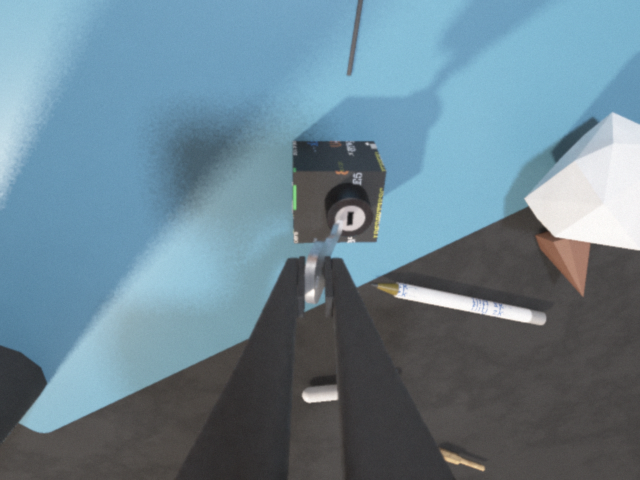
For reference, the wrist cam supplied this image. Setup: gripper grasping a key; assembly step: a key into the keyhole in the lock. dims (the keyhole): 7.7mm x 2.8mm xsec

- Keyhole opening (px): (350, 218)
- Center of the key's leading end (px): (340, 222)
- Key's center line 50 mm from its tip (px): (310, 285)
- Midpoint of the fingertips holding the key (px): (314, 265)
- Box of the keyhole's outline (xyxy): [346, 211, 353, 225]
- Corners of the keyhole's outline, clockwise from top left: (347, 211), (353, 211), (352, 225), (346, 225)
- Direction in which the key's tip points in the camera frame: [0.26, -0.47, 0.84]
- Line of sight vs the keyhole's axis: 34°
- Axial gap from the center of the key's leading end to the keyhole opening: 1.8 mm

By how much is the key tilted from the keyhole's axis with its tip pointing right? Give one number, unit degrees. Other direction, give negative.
16

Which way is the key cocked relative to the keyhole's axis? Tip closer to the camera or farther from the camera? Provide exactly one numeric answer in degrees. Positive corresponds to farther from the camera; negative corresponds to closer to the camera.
11
